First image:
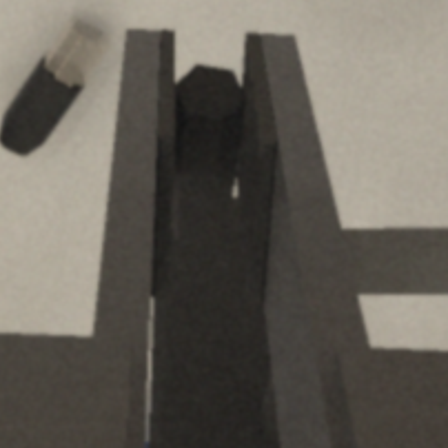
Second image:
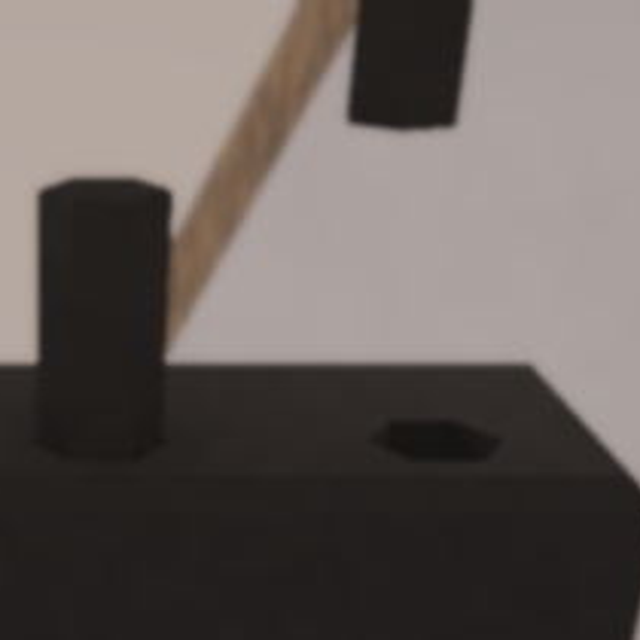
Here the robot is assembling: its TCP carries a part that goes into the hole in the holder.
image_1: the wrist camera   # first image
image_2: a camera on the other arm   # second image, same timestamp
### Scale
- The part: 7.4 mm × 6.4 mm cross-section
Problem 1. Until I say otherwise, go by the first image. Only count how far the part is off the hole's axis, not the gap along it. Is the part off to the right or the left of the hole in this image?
The left
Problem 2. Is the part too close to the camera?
Yes.
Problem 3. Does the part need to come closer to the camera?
No.
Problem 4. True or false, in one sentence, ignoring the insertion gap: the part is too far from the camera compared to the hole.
False, it is not too far from the camera.
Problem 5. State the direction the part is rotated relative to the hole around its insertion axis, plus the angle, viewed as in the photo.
counterclockwise, 20°
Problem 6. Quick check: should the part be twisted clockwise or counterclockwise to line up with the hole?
clockwise
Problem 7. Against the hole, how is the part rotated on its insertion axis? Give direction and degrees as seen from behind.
Anticlockwise 20°
